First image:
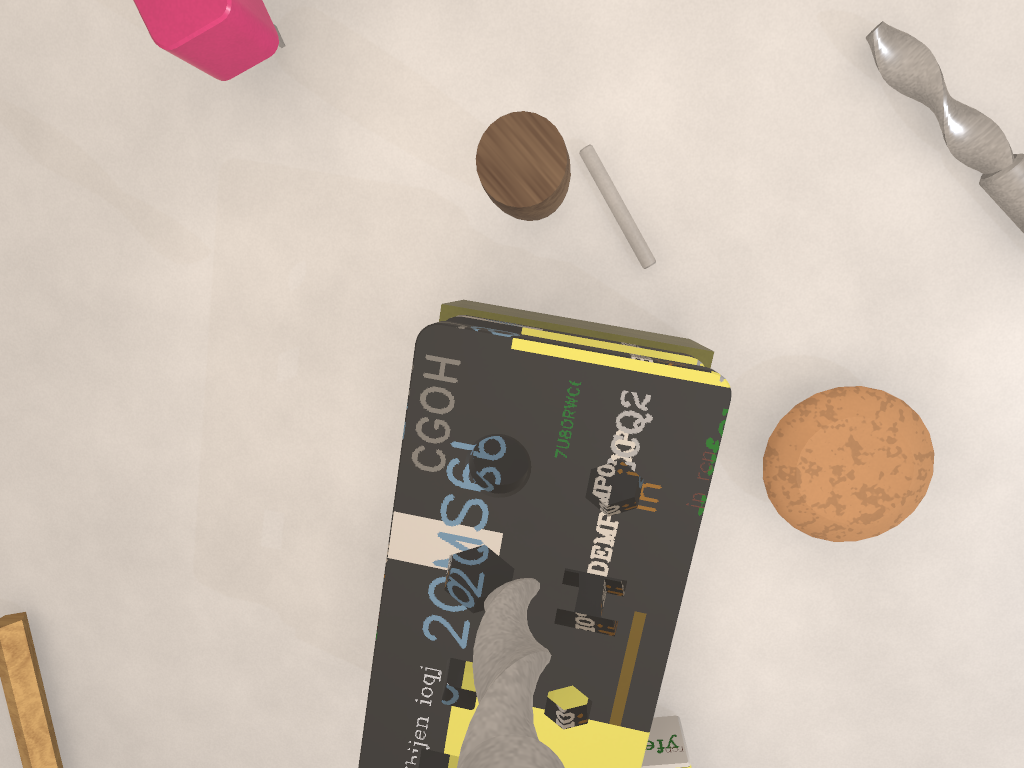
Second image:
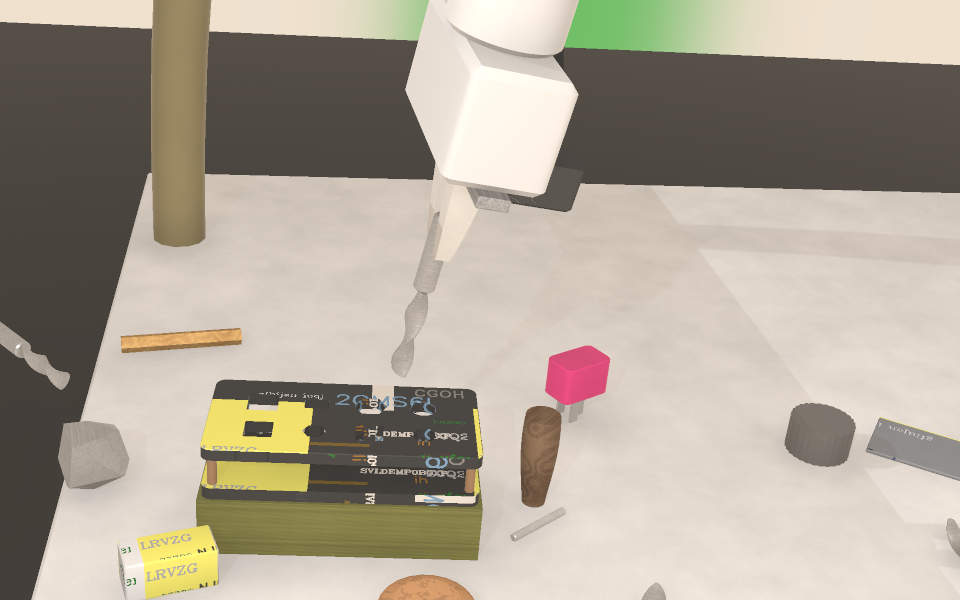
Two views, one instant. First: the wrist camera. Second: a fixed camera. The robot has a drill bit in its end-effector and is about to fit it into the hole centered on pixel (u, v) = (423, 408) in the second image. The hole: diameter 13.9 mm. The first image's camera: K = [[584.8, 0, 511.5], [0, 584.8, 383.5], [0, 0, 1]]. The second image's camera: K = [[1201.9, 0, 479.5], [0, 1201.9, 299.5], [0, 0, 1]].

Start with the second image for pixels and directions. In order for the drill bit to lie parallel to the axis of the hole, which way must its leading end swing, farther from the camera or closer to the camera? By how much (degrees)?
closer, 4 degrees
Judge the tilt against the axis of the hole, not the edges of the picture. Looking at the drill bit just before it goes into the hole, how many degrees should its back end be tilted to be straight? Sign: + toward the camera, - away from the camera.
-4°
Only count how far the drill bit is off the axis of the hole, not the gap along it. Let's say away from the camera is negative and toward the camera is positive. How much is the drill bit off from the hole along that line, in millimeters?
+9 mm
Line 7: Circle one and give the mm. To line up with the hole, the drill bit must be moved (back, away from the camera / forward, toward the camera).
Back, away from the camera, 9 mm
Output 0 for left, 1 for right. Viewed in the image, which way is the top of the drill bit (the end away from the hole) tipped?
1
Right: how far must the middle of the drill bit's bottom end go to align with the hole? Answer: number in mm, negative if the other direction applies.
15
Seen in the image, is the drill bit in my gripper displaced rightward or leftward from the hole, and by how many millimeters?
Leftward, 15 mm
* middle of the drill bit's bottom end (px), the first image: (512,595)
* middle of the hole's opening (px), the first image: (498,466)
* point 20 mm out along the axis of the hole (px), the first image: (485,498)
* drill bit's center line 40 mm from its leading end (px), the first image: (512,716)
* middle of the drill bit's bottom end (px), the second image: (398,371)
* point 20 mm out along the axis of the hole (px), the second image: (425,376)
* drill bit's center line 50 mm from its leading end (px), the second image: (422,292)
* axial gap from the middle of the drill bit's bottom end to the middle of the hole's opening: 27 mm
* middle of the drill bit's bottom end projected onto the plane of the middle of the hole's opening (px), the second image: (395,415)
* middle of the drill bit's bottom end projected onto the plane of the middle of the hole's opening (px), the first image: (523,533)
